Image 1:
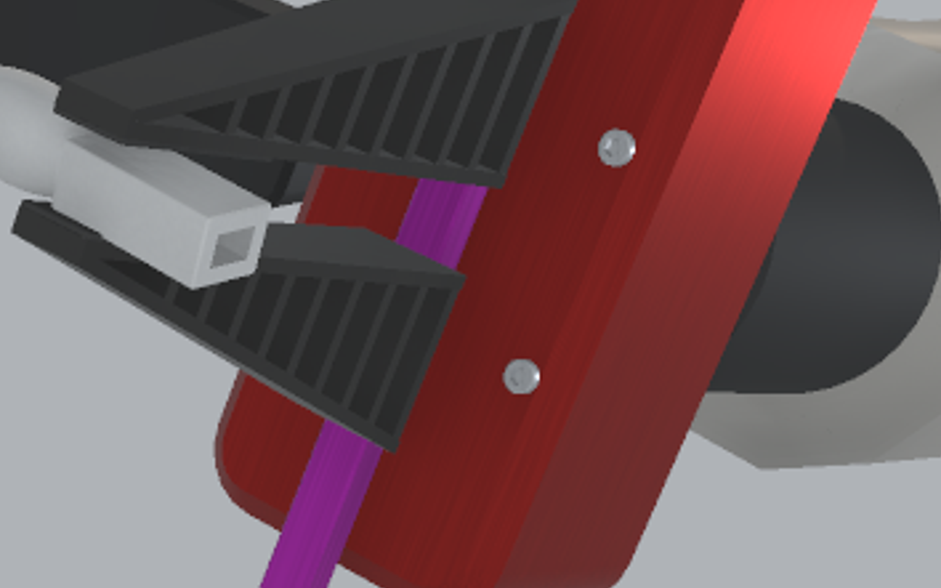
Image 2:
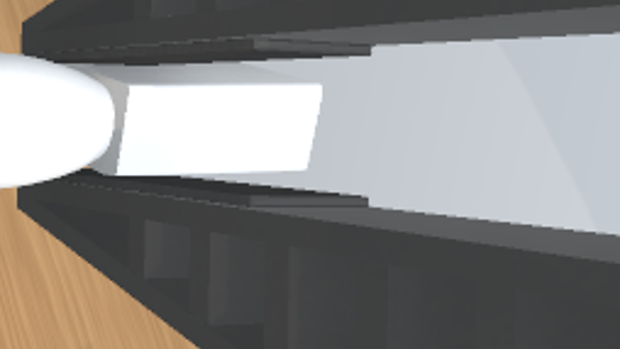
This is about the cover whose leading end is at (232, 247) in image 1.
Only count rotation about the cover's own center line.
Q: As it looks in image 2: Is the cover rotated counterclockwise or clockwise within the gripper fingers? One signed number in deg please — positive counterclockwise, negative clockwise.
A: -14

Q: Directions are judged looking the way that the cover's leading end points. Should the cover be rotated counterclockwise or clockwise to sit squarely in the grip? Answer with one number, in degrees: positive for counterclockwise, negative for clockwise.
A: 14
